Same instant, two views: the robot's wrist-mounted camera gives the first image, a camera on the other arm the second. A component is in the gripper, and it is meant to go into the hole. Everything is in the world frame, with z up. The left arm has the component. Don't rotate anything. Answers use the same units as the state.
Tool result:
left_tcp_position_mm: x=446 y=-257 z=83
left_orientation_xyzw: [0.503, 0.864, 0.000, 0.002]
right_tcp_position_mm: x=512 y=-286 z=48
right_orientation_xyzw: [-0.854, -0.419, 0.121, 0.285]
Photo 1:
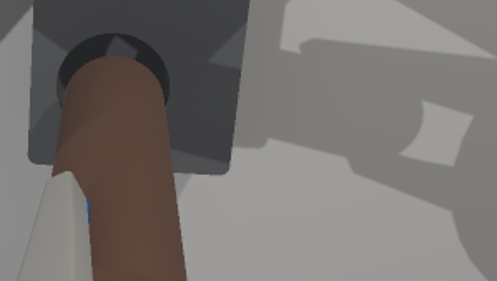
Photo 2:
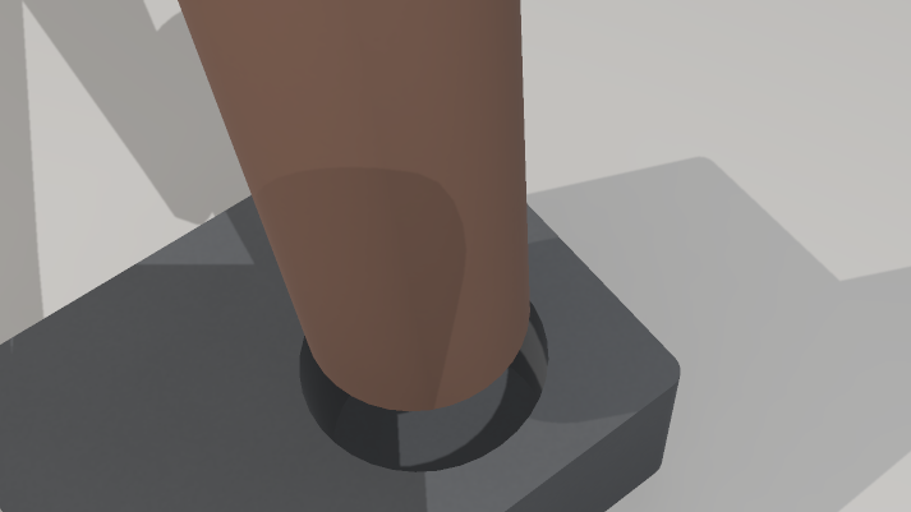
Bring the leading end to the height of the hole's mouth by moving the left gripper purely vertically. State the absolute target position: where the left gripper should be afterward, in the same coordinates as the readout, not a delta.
x=446 y=-257 z=72
